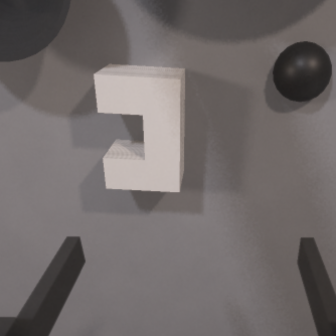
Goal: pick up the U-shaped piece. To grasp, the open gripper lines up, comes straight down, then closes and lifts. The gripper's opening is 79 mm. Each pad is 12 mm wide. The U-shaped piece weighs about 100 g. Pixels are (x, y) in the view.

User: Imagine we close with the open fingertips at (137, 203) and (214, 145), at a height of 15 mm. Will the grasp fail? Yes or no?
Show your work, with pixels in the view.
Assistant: Way in: clear.
The fingers overlap it by 20 mm from their tips.
They meet a corner or a slope.
That's too steep for friction to hold.
Answer: Yes
